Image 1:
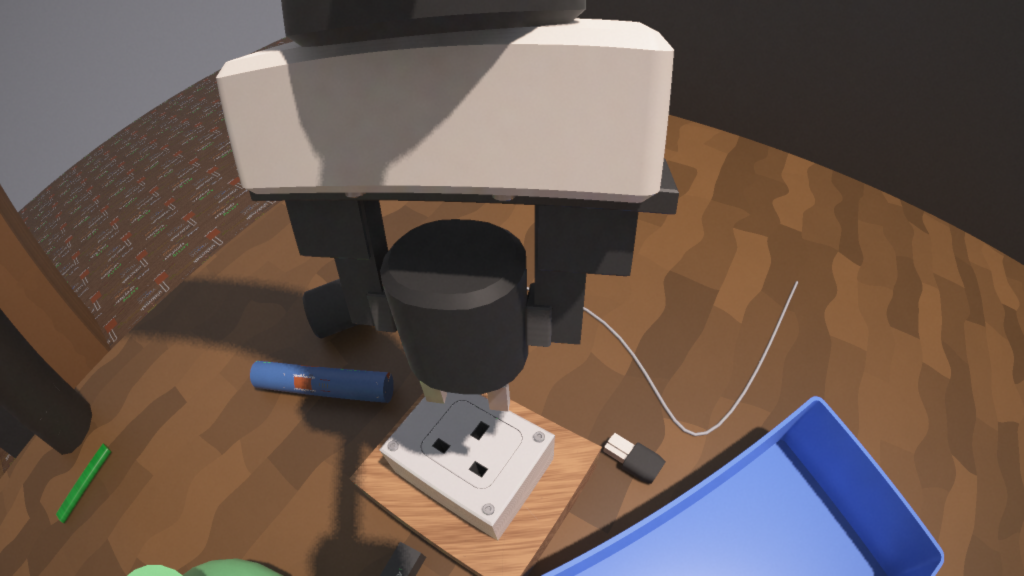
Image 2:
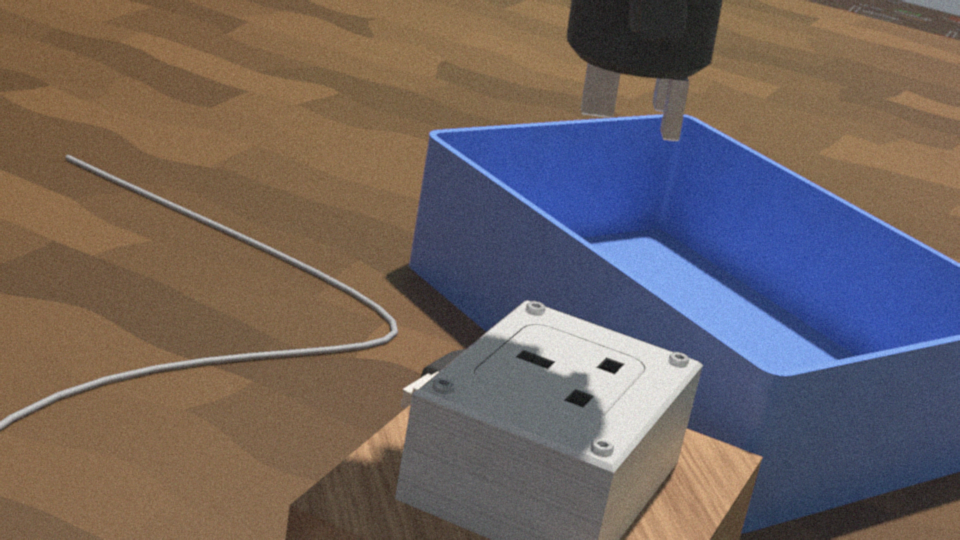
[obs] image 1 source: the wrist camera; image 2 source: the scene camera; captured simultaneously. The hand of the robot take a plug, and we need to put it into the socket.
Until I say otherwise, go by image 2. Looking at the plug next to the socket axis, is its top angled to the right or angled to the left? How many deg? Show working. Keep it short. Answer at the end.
Tip at [626, 117]
10 mm back along its center line: [633, 79]
If it were straight, that would be at [635, 79]
The difference has a component of 1.9 px to the left
At about 4.11 px/mm, that's 1.9 / 4.11 = 0.5 mm
Its top leans asin(0.5 / 10) = 3° that way, so its tip points to the right
So: left, 3°
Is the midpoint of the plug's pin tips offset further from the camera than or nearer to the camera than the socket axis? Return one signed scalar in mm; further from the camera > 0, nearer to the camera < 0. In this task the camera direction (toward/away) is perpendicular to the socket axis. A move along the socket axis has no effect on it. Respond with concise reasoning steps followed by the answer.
Image 2: tip at [626, 117], socket at [561, 369]
Image 1: tip at [473, 379], socket at [471, 442]
Let g be the gap along the axis, d the offset away from image 2's camera, and s the offset to the right in image 2
s ≈ 2.9 mm
In image 2 it looks 64.0 mm out along the axis: 0.89 g + 0.46 d = 64.0
In image 1 it looks 7.4 mm across the axis (right is positive): 0.83 d - 0.56 s = 7.4
Solving: g = 66.3 mm, d = 10.9 mm
So: 10.9
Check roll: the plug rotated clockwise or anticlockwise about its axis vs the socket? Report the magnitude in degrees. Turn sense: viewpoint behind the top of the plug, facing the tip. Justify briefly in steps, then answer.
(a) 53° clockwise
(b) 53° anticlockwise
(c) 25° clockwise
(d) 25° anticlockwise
Across its tip, its midline runs from [580, 112] to [672, 123]
Matched to the socket, that would run from [584, 106] to [670, 128]
So it's rolled about 25° anticlockwise
So: d
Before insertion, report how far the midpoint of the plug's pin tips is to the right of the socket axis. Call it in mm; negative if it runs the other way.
2.9
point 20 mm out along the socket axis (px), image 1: [465, 424]
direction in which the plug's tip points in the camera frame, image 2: [-0.12, 0.90, 0.41]
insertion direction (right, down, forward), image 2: [-0.16, 0.90, 0.41]
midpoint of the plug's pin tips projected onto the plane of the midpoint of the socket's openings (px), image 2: [576, 352]
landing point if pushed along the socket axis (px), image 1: [490, 453]
